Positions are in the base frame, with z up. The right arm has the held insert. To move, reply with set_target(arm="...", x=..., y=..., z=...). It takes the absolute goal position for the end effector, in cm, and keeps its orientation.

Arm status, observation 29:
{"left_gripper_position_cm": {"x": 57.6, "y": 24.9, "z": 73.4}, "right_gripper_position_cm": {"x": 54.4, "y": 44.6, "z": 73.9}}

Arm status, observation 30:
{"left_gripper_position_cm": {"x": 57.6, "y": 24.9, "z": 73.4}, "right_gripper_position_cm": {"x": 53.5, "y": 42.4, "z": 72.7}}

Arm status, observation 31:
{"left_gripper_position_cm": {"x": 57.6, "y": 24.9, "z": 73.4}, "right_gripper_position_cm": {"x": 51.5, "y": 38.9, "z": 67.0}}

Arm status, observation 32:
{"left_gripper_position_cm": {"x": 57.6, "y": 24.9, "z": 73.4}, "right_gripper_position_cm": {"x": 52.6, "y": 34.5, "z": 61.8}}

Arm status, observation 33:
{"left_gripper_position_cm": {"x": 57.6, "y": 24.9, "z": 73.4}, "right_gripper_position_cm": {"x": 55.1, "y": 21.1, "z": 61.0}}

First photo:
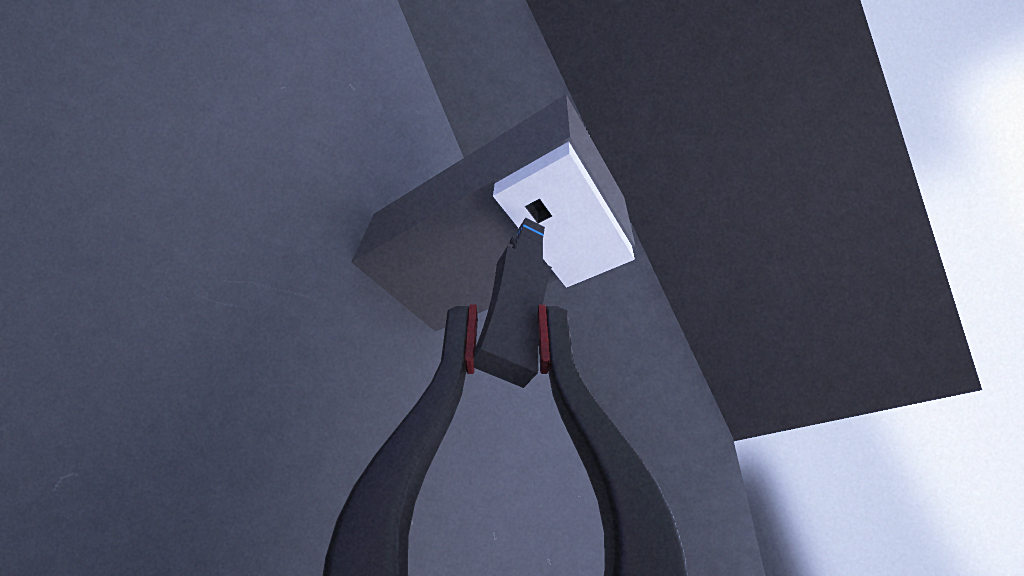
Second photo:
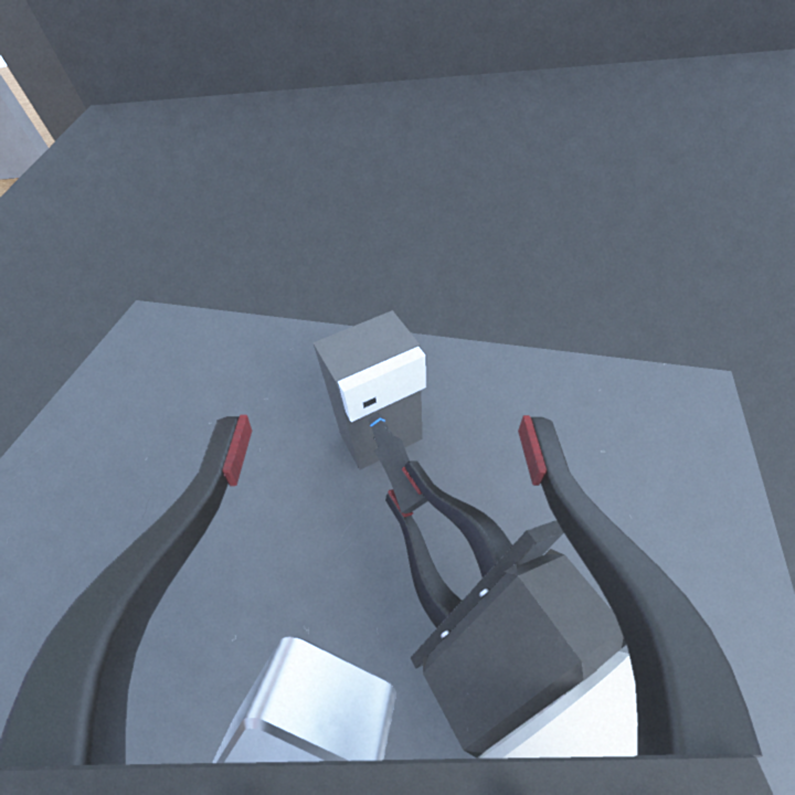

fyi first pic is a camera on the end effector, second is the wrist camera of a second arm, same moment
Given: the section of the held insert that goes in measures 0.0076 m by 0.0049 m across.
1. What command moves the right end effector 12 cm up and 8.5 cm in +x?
set_target(arm="right", x=63.6, y=21.1, z=73.0)
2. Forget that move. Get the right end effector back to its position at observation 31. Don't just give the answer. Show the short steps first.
Now at {"x": 55.1, "y": 21.1, "z": 61.0}
Move by {"x": -3.6, "y": 17.8, "z": 6.0}
x: 55.1 - 3.6 = 51.5
y: 21.1 + 17.8 = 38.9
z: 61.0 + 6.0 = 67.0
Final answer: set_target(arm="right", x=51.5, y=38.9, z=67.0)
